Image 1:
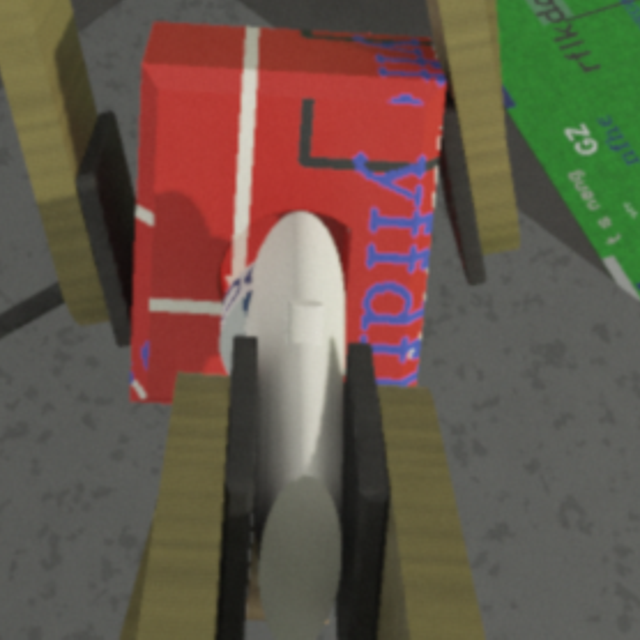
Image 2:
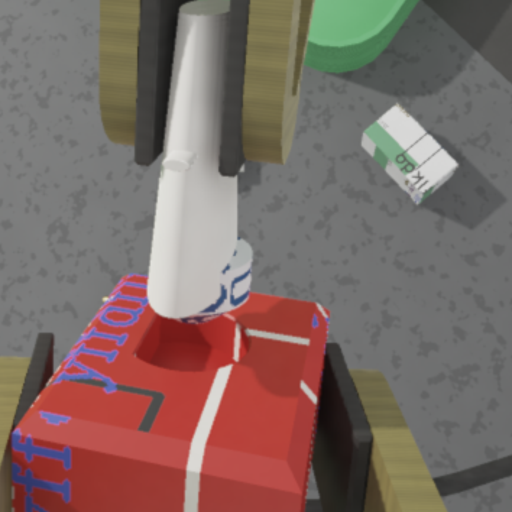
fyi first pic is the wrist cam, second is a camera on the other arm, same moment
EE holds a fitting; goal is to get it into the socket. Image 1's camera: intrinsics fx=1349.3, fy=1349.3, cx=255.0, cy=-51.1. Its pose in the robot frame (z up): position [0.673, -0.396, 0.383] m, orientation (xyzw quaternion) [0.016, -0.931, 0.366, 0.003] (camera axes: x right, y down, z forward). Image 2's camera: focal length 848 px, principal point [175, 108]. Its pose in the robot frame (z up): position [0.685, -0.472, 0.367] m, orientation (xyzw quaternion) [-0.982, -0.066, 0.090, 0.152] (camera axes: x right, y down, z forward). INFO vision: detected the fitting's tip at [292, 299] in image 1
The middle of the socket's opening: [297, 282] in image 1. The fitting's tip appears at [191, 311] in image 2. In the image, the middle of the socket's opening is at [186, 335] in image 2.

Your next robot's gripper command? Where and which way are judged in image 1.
It's lined up and straight, so guide it straight in.
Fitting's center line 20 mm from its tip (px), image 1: [295, 413]
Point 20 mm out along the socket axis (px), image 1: [300, 391]
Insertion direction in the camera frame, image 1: [0.01, -0.26, 0.97]
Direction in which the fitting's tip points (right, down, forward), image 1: [0.01, -0.26, 0.97]
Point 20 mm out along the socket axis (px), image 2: [194, 189]
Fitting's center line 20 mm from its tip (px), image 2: [200, 163]
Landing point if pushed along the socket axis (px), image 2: [190, 336]
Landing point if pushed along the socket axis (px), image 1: [292, 282]

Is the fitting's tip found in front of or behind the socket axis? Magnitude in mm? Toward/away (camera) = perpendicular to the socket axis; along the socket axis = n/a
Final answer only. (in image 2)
0.1 mm in front
